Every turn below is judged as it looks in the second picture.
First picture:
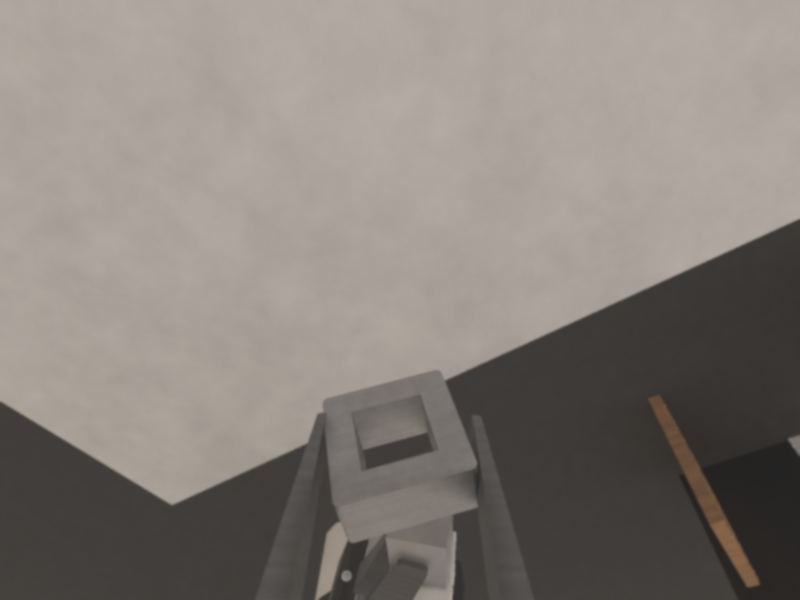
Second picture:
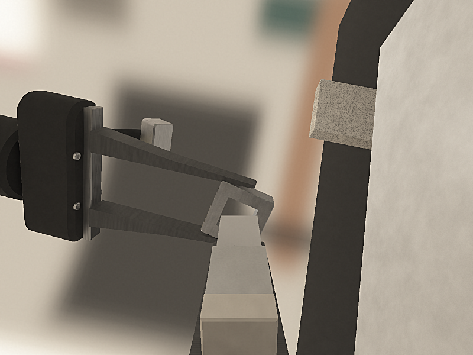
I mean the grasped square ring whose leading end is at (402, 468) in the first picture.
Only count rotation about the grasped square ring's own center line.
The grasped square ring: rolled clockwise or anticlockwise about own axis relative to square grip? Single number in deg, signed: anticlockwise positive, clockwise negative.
-12
